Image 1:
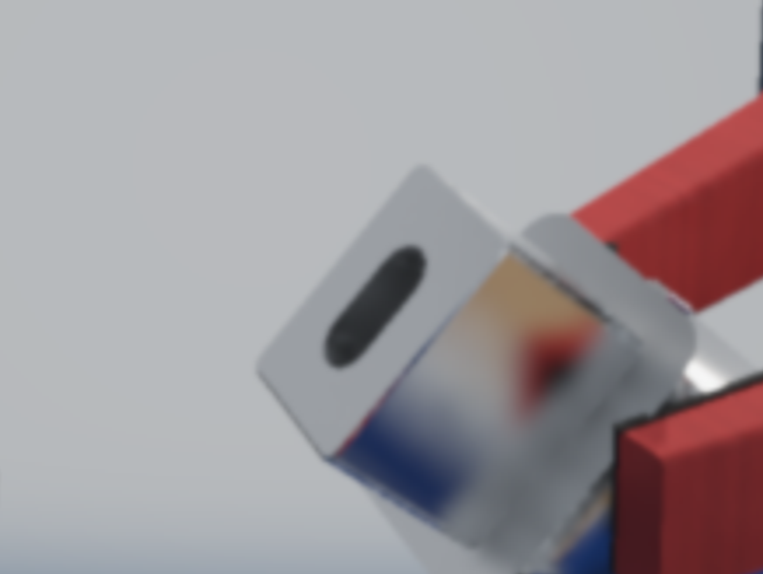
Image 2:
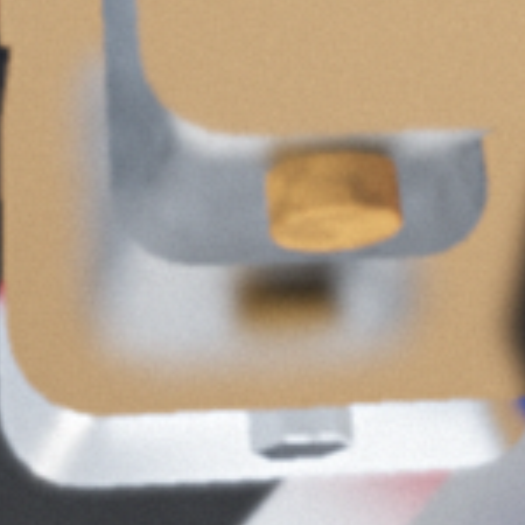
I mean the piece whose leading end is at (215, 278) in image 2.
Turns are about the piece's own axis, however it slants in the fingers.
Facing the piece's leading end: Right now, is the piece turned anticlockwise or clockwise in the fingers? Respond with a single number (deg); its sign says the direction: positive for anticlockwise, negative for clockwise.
-8
